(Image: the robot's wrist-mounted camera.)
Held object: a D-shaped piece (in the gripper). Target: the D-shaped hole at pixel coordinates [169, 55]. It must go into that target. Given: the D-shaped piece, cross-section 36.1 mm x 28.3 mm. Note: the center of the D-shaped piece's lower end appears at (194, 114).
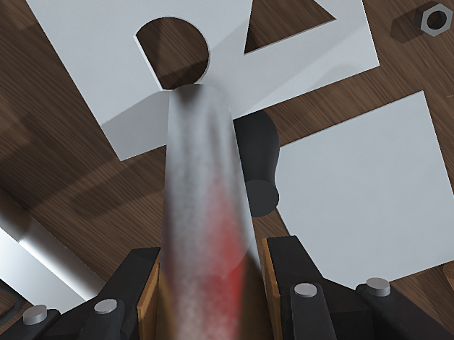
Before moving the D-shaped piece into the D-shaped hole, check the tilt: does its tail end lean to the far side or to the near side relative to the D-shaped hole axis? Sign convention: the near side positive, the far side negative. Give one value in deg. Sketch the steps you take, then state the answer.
Leading end at (194, 114)
50 mm back along its center line: (198, 191)
If it were straight, that would be at (188, 175)
The difference has a component of 14.7 px to the far side
At about 2.22 px/mm, that's 14.7 / 2.22 = 6.6 mm
Its tail end leans asin(6.6 / 50) = 8° that way, so its leading end points to the near side
Answer: -8

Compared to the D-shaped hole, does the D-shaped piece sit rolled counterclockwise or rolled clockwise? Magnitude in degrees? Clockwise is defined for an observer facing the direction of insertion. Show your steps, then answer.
Across its leading end, its midline runs from (166, 118) to (223, 111)
Matched to the D-shaped hole, that would run from (168, 124) to (221, 104)
So it's rolled about 17° clockwise
Answer: Clockwise, 17°

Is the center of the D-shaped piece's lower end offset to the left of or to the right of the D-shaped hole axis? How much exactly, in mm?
Right, 17.8 mm

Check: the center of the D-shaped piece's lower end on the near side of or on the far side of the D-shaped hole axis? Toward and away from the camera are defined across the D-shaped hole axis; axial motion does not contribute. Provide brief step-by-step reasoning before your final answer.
Leading end at (194, 114), D-shaped hole at (169, 55)
Gap along the axis ≈ 5.4 mm
Pushed straight in, it lands at (195, 109)
Its miss has a component of 48.0 px to the far side
Scale that way ≈ 1.86 px/mm
Offset = 48.0 / 1.86 = 25.8 mm
Answer: Far side
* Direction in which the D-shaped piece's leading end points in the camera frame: [-0.09, -0.48, 0.87]
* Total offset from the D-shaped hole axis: 31.3 mm
